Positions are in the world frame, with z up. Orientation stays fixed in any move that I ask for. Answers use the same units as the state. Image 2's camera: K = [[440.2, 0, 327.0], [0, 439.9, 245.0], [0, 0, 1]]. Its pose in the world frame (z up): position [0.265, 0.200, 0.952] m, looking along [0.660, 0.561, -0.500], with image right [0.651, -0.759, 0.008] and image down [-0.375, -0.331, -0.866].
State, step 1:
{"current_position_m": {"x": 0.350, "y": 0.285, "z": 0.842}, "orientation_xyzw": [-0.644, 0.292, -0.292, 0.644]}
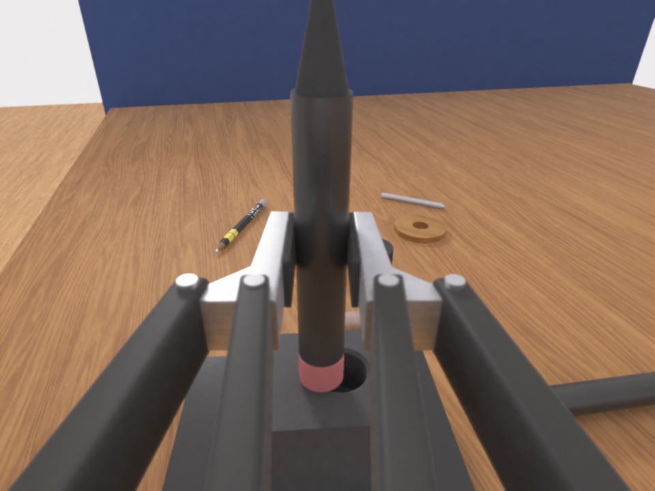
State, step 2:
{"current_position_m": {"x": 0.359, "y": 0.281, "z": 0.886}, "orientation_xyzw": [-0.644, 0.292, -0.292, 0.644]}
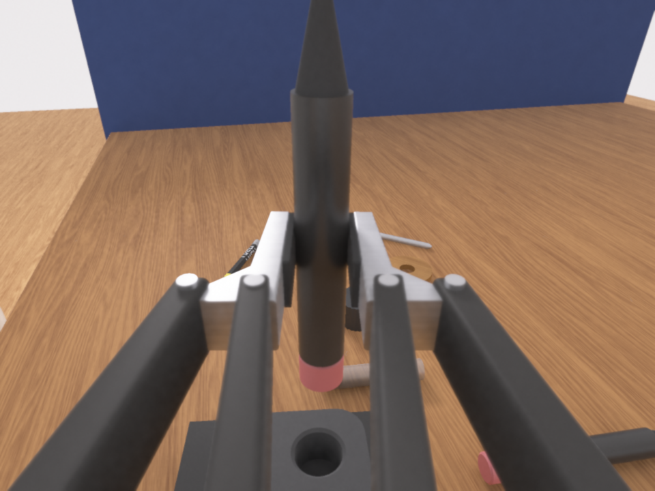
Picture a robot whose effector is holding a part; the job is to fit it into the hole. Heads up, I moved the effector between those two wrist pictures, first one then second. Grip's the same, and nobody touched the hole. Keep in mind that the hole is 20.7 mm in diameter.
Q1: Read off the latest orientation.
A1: [-0.644, 0.292, -0.292, 0.644]

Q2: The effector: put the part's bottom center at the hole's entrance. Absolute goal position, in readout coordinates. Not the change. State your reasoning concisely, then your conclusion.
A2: Now at {"x": 0.359, "y": 0.281, "z": 0.886}
Move by {"x": -0.001, "y": 0.001, "z": -0.044}
x: 0.359 - 0.001 = 0.358
y: 0.281 + 0.001 = 0.282
z: 0.886 - 0.044 = 0.842
=> {"x": 0.358, "y": 0.282, "z": 0.842}

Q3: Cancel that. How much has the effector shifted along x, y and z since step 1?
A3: {"x": 0.009, "y": -0.004, "z": 0.044}

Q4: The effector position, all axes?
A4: {"x": 0.359, "y": 0.281, "z": 0.886}

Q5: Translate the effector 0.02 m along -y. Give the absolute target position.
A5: {"x": 0.359, "y": 0.261, "z": 0.886}
